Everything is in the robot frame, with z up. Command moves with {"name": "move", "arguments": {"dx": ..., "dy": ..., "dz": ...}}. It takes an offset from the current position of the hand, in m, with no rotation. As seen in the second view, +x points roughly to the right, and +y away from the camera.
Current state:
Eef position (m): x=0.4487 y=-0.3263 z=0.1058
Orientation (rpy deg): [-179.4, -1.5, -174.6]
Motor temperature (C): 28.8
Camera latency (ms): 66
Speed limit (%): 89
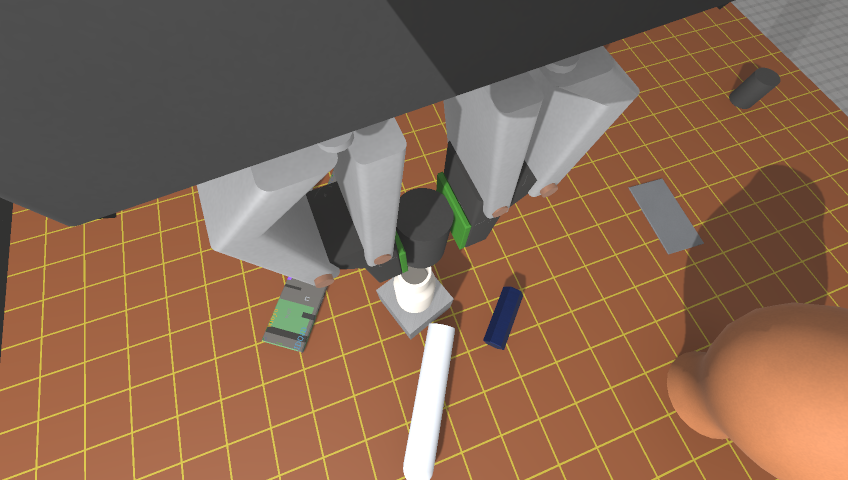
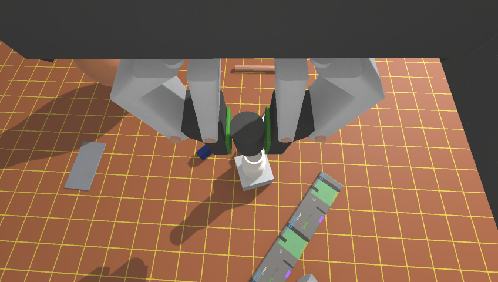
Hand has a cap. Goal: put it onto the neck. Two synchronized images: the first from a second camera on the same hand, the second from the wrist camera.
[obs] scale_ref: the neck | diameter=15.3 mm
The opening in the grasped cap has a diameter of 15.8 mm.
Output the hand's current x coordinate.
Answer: 0.4487

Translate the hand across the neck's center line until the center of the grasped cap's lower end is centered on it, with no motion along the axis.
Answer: {"name": "move", "arguments": {"dx": 0.0024, "dy": 0.0006, "dz": 0.0000}}
